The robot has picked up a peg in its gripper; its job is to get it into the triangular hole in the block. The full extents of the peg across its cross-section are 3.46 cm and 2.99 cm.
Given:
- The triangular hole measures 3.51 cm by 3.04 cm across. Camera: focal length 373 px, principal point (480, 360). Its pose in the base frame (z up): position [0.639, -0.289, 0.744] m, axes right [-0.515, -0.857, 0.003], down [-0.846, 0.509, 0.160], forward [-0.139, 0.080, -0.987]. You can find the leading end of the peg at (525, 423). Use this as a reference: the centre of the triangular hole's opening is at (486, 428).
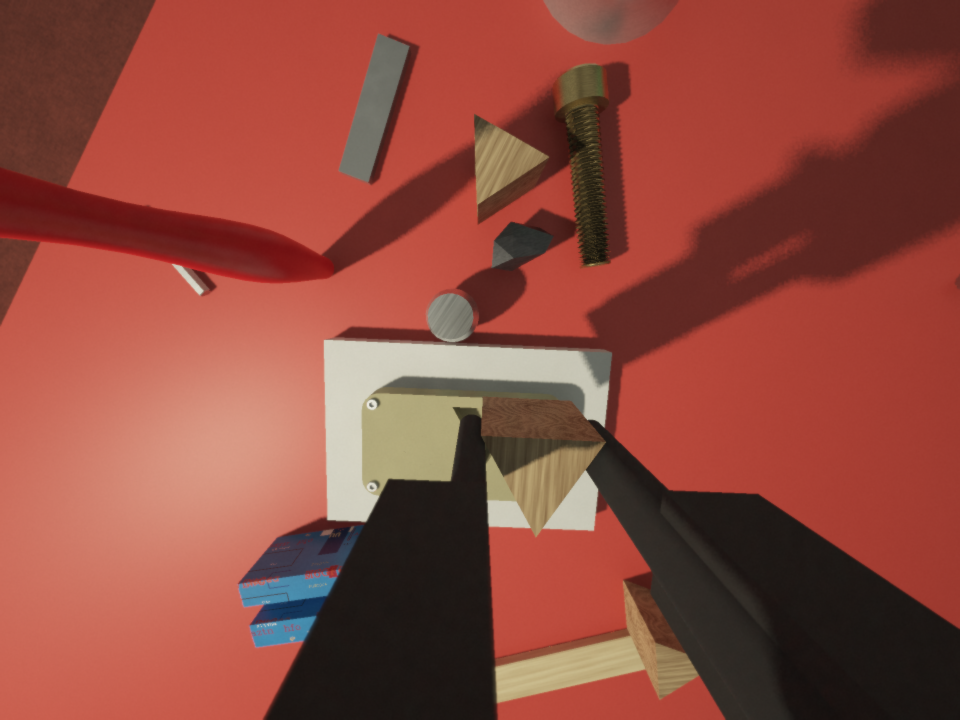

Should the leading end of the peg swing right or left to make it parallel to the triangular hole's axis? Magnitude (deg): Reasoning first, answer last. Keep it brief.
Leading end at (525, 423)
30 mm back along its center line: (534, 453)
If it were straight, that would be at (536, 454)
The difference has a component of 2.0 px left
At about 3.18 px/mm, that's 2.0 / 3.18 = 0.6 mm
Its tail end leans asin(0.6 / 30) = 1° that way, so its leading end points right
Final answer: 1° left

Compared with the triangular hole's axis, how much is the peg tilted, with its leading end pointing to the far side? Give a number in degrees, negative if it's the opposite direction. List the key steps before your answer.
If it were straight, the peg would be seen about 20° from end-on
It's seen about 19° from end-on
Its tail end leans 20 - 19 = 1° to the near side, so its leading end points to the far side
Final answer: 1

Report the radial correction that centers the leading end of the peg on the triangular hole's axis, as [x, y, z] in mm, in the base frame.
[-5.6, 20.2, 0.0]

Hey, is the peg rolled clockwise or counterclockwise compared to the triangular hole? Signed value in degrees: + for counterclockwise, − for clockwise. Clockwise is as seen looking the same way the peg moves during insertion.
0

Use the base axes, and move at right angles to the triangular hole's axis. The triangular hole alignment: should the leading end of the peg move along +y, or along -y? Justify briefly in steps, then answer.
Move right ≈ -17.1 mm, along [-0.34, -0.94, 0.00]
Move to the far side ≈ 12.0 mm, along [-0.94, 0.34, 0.00]
y: -17.1 × -0.94 + 12.0 × 0.34 = 20.2 mm
Final answer: +y

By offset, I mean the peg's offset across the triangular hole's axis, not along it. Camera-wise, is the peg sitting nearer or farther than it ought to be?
nearer

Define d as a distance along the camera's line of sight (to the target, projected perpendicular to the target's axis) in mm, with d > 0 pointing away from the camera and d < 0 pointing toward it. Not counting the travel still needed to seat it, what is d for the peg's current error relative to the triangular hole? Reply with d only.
-12.0
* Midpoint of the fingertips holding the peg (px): (529, 437)
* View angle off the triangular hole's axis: 20°
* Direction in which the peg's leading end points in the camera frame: [0.02, -0.16, 0.99]
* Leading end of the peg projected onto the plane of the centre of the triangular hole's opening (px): (515, 398)
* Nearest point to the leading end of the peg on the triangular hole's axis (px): (488, 459)
